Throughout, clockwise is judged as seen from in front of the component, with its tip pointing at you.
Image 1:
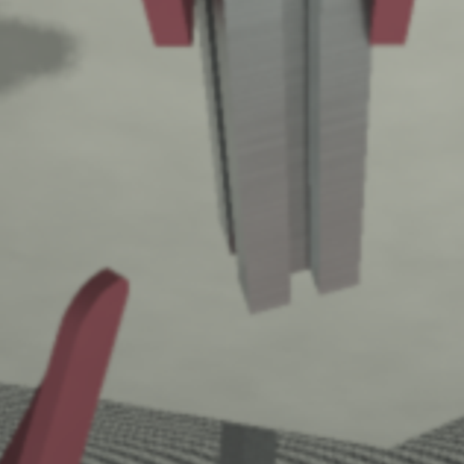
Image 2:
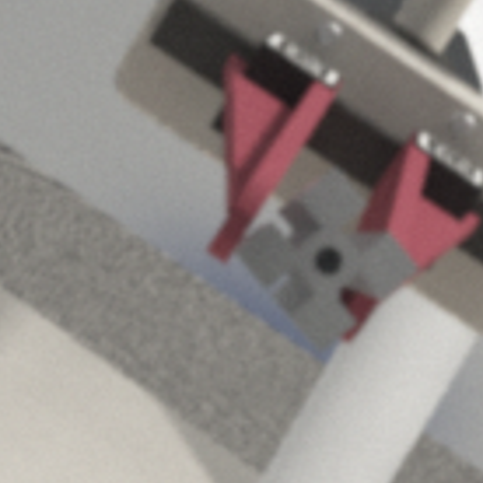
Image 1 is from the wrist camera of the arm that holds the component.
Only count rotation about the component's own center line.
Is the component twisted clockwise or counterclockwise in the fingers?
Clockwise
